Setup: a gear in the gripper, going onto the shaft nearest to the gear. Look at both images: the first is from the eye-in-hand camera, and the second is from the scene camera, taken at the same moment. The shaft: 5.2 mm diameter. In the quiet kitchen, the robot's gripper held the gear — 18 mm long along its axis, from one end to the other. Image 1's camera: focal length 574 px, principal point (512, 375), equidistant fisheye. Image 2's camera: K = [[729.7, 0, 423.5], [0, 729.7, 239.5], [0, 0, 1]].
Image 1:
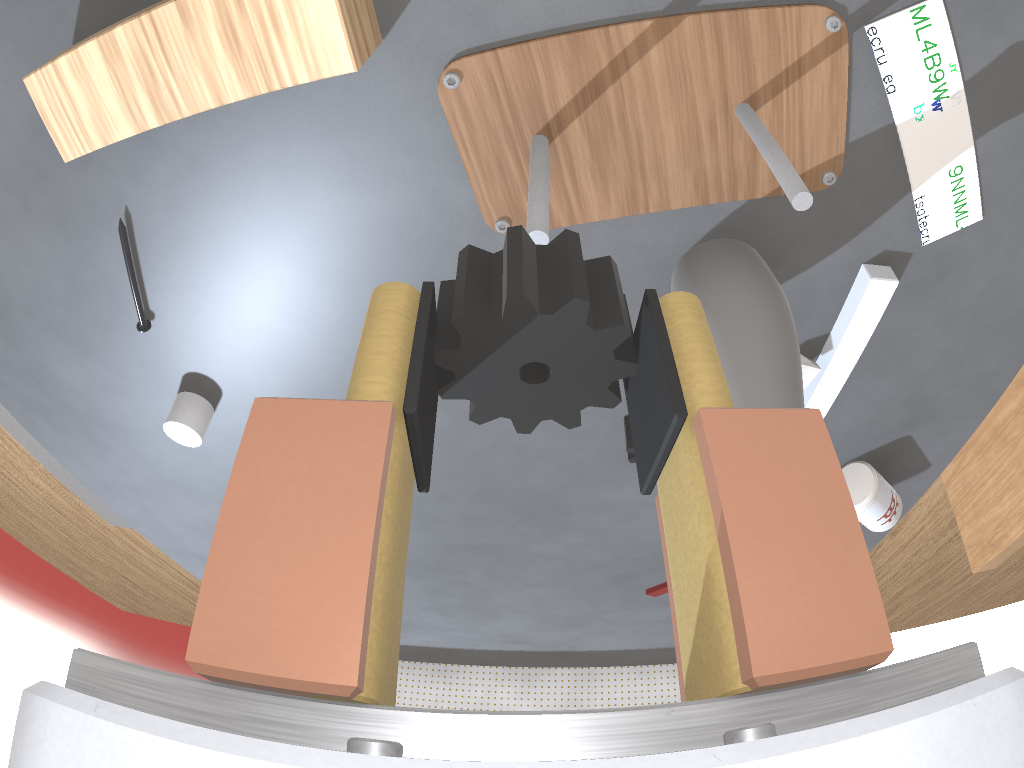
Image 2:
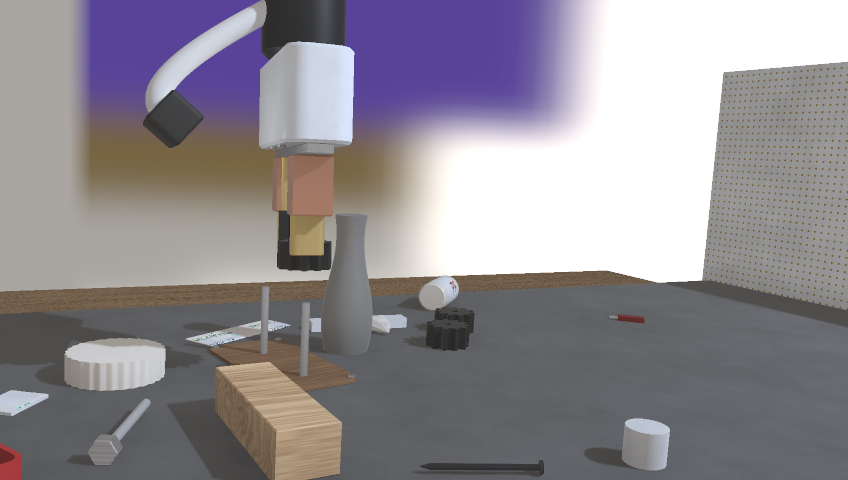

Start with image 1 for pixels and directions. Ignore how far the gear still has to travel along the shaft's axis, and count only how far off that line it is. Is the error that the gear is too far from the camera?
No
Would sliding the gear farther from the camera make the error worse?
No
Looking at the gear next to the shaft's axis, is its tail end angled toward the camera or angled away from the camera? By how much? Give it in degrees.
0°
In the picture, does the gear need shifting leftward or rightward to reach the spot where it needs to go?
It needs shifting rightward.
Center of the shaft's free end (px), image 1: (537, 240)
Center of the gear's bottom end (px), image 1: (532, 302)
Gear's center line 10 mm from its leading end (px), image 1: (533, 339)
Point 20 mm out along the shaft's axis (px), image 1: (535, 299)
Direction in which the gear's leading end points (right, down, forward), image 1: [0.00, -0.76, 0.66]
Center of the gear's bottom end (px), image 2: (304, 268)
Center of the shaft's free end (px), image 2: (306, 302)
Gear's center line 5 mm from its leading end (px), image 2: (304, 260)
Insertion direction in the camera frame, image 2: [-0.06, 0.99, 0.12]
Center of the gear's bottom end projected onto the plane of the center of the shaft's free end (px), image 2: (302, 303)
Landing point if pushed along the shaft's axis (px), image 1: (534, 231)
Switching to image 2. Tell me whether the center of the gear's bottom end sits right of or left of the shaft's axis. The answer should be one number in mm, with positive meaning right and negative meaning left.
-2.2
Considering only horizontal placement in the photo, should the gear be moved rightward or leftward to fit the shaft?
It should be moved rightward.
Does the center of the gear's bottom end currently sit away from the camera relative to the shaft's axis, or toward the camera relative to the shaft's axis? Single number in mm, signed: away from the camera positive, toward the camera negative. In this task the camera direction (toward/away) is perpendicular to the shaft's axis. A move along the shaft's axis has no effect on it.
-1.2
